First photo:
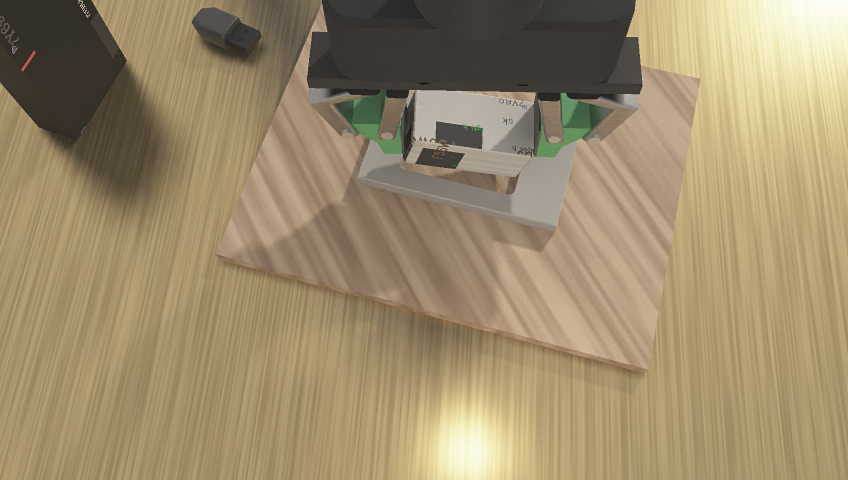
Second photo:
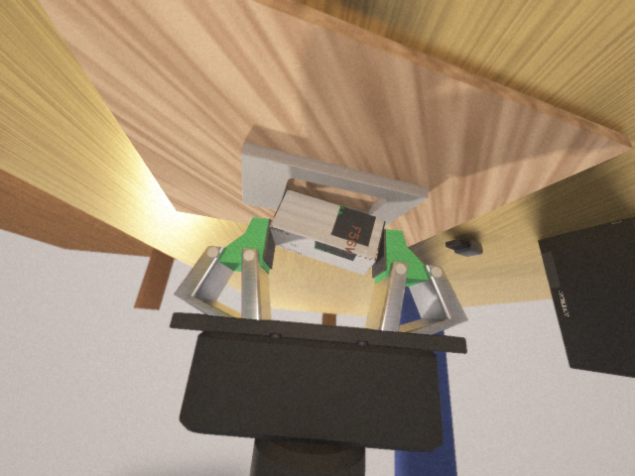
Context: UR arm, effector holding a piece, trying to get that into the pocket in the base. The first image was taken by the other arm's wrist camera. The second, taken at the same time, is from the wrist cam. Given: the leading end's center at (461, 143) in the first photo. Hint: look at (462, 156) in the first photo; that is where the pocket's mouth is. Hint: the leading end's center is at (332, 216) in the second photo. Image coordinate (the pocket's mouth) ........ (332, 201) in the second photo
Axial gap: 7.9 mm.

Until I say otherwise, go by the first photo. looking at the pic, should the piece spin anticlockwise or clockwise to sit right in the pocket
clockwise
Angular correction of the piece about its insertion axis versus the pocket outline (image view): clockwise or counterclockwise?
clockwise
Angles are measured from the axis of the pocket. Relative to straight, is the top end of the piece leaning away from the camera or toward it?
It leans 4 degrees toward the camera.
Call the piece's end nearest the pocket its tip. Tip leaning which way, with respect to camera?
Away from the camera.
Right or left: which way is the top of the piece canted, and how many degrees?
Right, 14 degrees
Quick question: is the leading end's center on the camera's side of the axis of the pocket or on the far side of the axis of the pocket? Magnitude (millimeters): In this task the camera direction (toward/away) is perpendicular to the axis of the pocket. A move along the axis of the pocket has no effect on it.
far side, 1.5 mm
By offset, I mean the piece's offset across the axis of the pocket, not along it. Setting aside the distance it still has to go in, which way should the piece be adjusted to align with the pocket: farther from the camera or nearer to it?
Nearer
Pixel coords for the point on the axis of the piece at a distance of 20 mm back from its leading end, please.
(475, 121)
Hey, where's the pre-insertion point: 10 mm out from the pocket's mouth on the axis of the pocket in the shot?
(463, 144)
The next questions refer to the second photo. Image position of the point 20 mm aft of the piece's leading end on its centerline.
(320, 251)
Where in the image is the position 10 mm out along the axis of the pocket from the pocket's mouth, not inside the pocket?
(331, 219)
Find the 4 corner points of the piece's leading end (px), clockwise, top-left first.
(286, 189), (385, 219), (372, 240), (289, 213)
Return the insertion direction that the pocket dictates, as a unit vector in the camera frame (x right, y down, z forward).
[0.08, -0.94, 0.35]
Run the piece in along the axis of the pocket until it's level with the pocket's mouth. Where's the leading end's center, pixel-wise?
(333, 202)
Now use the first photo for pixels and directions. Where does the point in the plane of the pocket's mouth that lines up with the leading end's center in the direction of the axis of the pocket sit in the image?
(461, 152)
